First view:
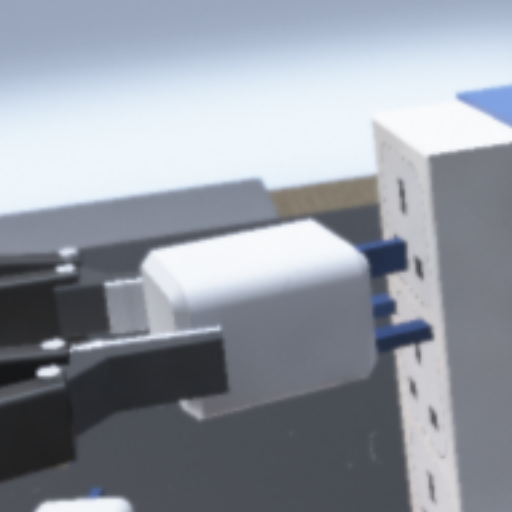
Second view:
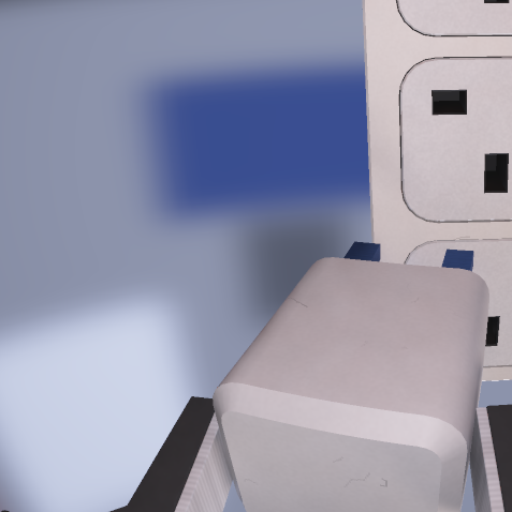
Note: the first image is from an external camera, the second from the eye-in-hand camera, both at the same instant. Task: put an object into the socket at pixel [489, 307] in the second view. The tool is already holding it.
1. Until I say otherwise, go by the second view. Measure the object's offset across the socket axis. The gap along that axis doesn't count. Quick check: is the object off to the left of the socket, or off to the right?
It's off to the left.
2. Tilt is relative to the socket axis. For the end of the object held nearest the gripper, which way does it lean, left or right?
left
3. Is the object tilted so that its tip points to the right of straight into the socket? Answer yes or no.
yes
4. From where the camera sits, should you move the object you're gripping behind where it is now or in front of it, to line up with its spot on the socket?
Behind
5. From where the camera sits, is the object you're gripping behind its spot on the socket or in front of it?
In front
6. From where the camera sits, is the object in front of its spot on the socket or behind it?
in front
